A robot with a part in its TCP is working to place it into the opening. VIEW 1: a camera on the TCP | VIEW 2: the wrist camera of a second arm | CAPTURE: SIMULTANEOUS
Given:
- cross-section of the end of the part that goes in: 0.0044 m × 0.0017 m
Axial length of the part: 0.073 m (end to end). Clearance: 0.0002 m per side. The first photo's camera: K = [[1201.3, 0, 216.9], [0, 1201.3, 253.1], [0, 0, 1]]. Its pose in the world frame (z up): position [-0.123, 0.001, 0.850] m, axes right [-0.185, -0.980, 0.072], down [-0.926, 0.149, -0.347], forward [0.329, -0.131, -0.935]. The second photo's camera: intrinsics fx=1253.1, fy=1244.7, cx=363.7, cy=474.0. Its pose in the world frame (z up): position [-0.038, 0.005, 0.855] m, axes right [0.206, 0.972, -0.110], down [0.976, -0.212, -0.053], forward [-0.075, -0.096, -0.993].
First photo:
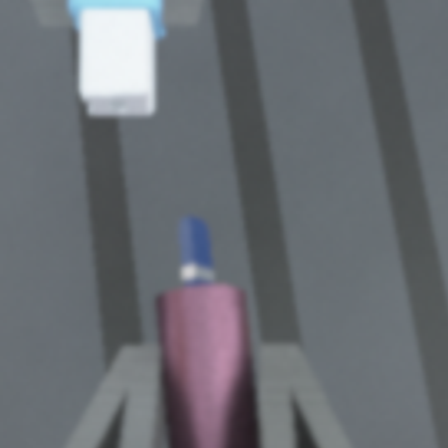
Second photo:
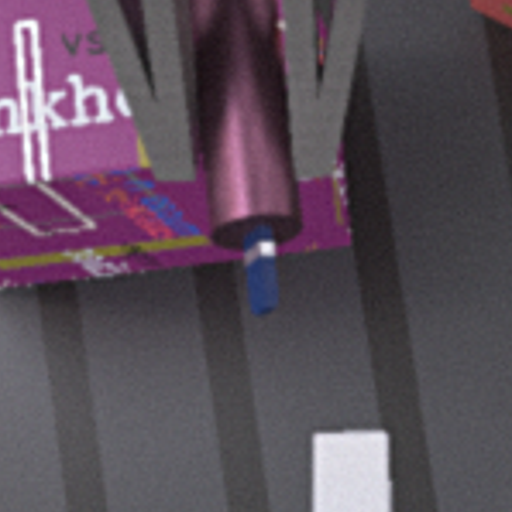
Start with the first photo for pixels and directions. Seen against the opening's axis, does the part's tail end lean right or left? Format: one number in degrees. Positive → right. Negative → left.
+5
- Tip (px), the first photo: (193, 219)
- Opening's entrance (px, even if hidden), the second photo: (352, 445)
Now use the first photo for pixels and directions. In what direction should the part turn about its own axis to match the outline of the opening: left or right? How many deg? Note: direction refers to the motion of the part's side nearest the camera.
Unclear from this view: somewhere between 8° right and 52° right. A closer look or another angle would help.
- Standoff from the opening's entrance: 15.7 mm
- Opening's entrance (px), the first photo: (118, 105)
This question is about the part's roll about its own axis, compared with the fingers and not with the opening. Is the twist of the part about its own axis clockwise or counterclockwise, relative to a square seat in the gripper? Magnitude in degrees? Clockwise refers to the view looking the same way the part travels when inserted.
Can't tell exactly from this view: probably between 8° counterclockwise and 52° counterclockwise. I'd look again from closer, or from another side.
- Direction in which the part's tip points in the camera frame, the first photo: [-0.10, -0.96, 0.25]
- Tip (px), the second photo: (265, 311)
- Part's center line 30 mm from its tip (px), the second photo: (240, 76)
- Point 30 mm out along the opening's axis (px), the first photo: (117, 337)
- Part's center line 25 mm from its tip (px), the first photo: (212, 420)
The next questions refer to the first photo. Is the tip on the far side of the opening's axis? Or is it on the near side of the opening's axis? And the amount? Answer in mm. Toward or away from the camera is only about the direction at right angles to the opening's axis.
Near side, 4.3 mm
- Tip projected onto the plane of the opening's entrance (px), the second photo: (265, 438)
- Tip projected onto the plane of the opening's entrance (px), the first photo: (192, 96)
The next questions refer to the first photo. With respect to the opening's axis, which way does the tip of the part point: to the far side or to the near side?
Far side
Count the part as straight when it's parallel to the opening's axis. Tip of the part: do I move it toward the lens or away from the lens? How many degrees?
Toward the lens, 7°
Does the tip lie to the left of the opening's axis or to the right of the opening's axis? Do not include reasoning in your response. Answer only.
Right
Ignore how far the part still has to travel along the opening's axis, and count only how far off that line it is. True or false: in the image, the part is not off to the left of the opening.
True
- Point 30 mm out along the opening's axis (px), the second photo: (347, 213)
